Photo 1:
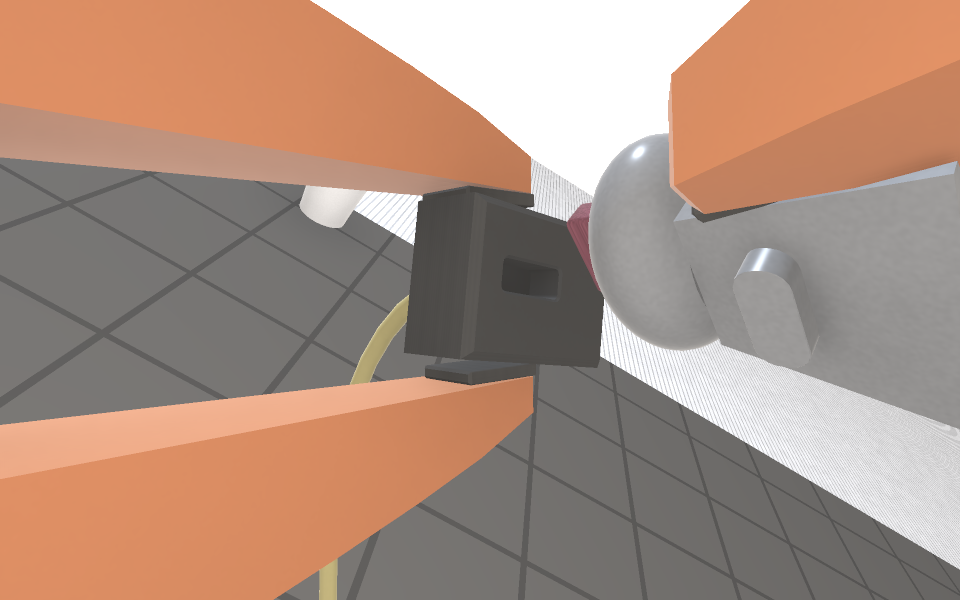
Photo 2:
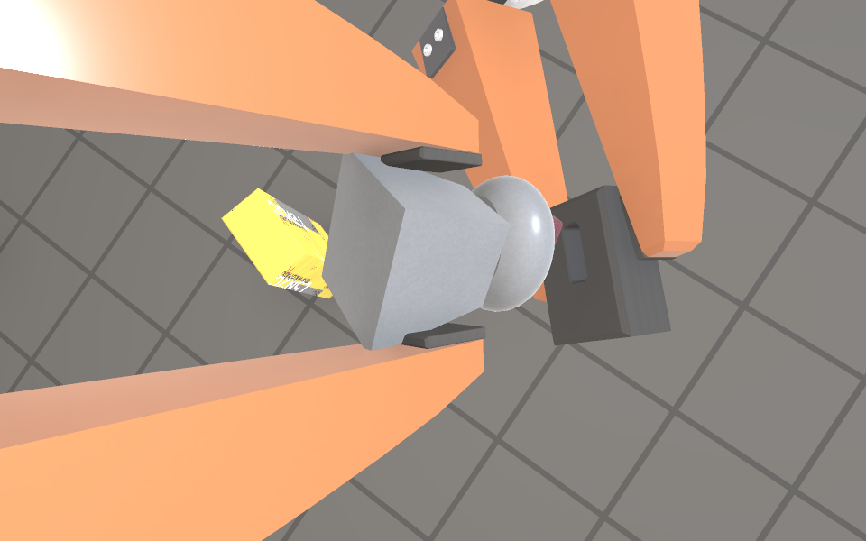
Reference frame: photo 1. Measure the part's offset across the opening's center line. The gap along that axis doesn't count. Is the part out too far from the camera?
No
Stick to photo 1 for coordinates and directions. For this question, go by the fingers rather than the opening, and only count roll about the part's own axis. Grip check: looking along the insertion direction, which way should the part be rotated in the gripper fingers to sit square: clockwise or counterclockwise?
Counterclockwise
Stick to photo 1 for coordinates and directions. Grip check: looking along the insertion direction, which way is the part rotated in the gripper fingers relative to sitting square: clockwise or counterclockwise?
Clockwise
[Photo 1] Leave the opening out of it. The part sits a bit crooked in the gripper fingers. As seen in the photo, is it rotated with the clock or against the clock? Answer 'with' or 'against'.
with
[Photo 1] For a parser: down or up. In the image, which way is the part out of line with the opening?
up
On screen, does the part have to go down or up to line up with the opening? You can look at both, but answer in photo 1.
Down
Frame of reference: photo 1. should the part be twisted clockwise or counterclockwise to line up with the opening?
counterclockwise
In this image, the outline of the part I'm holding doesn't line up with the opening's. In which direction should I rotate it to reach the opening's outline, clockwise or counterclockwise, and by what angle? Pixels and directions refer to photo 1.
Counterclockwise, 43°.
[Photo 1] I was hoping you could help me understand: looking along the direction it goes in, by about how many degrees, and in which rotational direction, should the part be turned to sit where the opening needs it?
43° counterclockwise
